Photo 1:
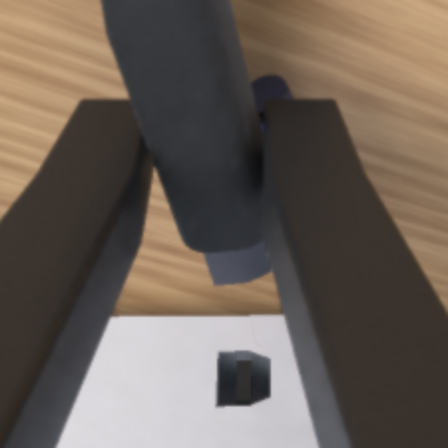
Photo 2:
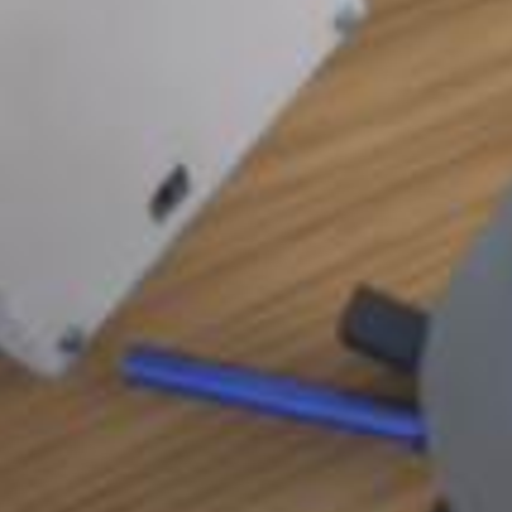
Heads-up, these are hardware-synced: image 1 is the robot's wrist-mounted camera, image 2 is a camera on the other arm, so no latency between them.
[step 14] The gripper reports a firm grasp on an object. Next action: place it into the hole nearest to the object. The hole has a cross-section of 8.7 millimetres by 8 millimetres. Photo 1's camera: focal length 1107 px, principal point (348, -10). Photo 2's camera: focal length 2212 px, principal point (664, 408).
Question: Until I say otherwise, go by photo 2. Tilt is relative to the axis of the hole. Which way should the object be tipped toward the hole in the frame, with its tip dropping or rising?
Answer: rising
